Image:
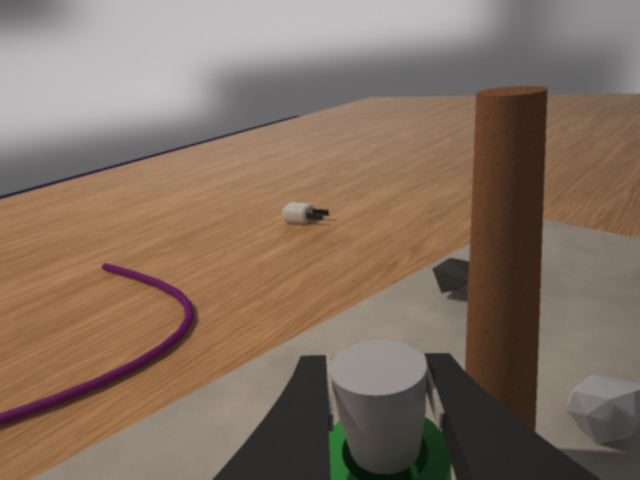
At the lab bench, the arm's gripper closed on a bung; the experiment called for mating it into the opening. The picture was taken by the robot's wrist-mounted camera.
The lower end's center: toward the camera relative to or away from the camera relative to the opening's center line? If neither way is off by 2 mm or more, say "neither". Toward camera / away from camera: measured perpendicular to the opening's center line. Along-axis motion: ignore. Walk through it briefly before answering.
Lower end at [384, 447], opening at [384, 449]
Gap along the axis ≈ 0.8 mm
Pushed straight in, it lands at [385, 449]
Its miss has a component of 0.0 px away from the camera
Scale that way ≈ 2.95 px/mm
Offset = 0.0 / 2.95 = 0.0 mm
=> neither
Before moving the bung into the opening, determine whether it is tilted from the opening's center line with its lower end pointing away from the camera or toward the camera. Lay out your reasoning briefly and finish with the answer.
If it were straight, the bung would be seen about 44° from end-on
It's seen about 48° from end-on
Its tail end leans 48 - 44 = 4° away from the camera, so its lower end points toward the camera
=> toward
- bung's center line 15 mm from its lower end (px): [380, 400]
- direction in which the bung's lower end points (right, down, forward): [0.11, 0.94, 0.32]
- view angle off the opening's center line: 44°
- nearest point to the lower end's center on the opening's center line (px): [384, 447]
